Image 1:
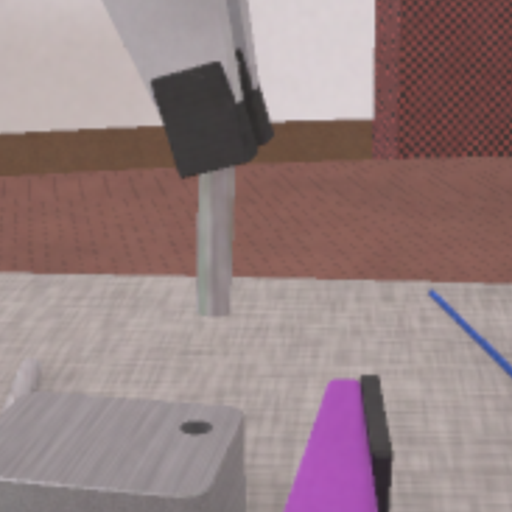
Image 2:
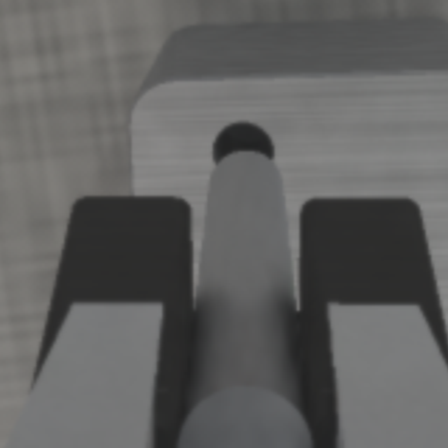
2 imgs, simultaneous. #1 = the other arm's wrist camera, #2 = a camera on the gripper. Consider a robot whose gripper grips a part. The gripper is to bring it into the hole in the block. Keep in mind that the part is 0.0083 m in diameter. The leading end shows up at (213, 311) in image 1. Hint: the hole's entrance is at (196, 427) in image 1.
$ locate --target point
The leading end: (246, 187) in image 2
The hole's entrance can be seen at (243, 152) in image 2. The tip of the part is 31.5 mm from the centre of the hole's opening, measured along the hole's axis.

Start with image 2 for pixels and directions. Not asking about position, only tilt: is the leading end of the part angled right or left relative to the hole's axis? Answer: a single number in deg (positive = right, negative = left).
-1.8

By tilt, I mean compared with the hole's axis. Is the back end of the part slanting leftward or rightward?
It slants rightward.

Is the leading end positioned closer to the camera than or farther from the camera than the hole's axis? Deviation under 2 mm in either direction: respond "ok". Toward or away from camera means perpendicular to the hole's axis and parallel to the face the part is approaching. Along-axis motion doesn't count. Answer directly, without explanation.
closer

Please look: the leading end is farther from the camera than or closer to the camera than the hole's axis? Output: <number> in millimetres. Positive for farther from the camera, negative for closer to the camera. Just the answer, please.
-5.5

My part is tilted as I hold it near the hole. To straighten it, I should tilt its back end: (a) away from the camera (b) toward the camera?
a

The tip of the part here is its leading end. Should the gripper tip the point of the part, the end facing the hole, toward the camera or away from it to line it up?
Toward the camera
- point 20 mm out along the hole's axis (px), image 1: (194, 352)
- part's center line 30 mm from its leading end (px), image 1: (216, 189)
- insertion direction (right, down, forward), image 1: [0.00, 0.94, 0.33]
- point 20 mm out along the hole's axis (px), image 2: (236, 200)
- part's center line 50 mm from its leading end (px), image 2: (245, 384)
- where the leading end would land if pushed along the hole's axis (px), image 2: (255, 114)
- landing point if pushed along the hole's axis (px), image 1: (215, 432)

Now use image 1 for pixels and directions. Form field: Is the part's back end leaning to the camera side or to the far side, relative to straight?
The back end leans 2.8° to the camera side.

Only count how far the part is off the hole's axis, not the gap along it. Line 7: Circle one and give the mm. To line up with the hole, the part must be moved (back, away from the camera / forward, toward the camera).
Back, away from the camera, 3.0 mm

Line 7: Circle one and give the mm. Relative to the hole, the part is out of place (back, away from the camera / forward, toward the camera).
Forward, toward the camera, 3.0 mm
